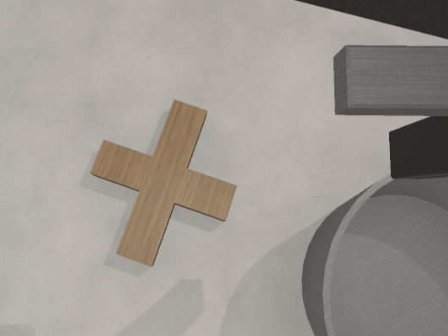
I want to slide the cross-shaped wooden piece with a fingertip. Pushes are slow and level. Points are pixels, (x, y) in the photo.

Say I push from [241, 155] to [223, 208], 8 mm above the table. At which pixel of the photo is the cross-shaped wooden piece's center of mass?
[163, 180]

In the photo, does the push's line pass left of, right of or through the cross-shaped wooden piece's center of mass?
Right of it

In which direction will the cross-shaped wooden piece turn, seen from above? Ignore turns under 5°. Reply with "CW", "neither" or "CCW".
CW
